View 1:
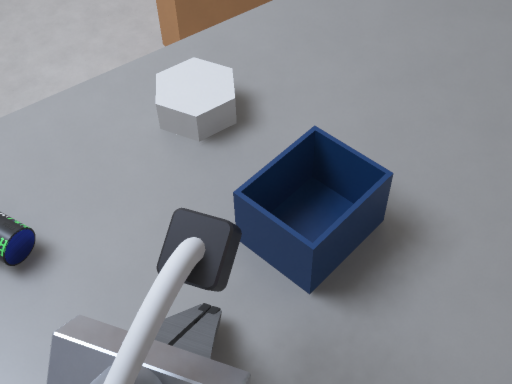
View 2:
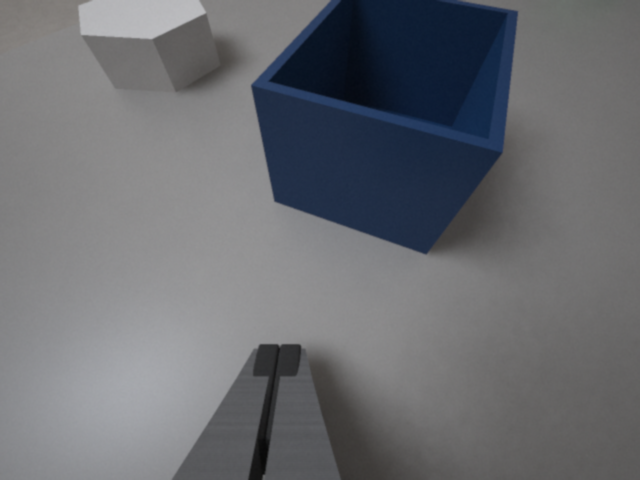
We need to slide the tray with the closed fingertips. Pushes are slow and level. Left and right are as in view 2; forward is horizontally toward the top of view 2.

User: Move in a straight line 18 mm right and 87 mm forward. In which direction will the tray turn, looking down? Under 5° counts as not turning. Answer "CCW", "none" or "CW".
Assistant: CW

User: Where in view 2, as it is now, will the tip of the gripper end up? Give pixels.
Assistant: (330, 171)

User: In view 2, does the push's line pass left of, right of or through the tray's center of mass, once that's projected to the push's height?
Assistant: Left of it

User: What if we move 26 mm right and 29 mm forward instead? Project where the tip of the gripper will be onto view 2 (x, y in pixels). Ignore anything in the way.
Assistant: (353, 281)
